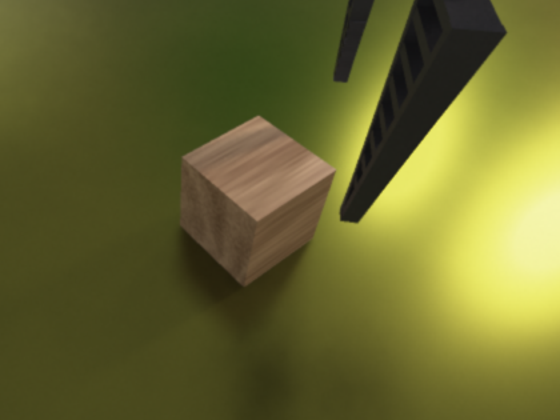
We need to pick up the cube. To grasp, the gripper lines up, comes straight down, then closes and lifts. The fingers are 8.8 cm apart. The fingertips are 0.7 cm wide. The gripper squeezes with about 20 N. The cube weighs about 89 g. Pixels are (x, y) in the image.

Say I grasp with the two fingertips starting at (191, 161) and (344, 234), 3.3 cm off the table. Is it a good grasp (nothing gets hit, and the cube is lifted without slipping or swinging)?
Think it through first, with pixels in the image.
Way in: clear.
The fingers overlap it by 1.9 cm from their tips.
Width at the pads: 5.6 cm
Once gripped, the pads press on it about 15° from head-on.
Weight: about 89 g
Center of mass: (251, 200), 0.0 cm horizontally from the middle of where it's gripped
The pads can hold that.
Answer: Yes
